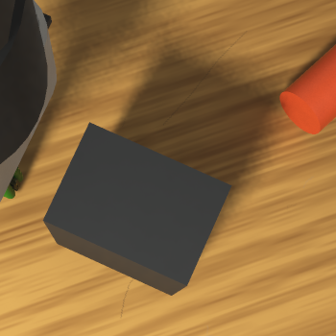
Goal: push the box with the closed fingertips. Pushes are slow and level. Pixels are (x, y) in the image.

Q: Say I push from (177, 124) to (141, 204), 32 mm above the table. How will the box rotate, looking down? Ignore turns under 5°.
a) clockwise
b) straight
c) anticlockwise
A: b

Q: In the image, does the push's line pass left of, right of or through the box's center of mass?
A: Through it

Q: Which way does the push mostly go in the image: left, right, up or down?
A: down
